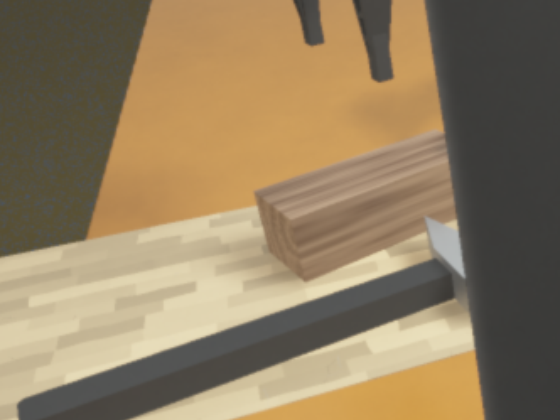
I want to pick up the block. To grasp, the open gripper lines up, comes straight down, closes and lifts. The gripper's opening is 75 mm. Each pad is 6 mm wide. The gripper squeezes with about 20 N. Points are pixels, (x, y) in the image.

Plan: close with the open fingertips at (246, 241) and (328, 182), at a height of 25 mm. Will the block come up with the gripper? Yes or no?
No
